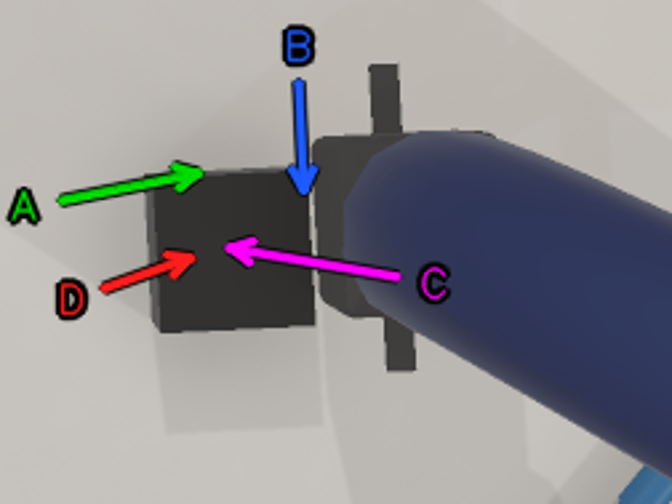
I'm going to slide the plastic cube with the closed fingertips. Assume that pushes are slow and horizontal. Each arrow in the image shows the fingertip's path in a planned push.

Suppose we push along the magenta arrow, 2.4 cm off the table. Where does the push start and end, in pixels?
From (396, 276) to (230, 248)

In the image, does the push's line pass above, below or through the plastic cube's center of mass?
Through it

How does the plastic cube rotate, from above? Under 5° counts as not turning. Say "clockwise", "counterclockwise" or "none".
none
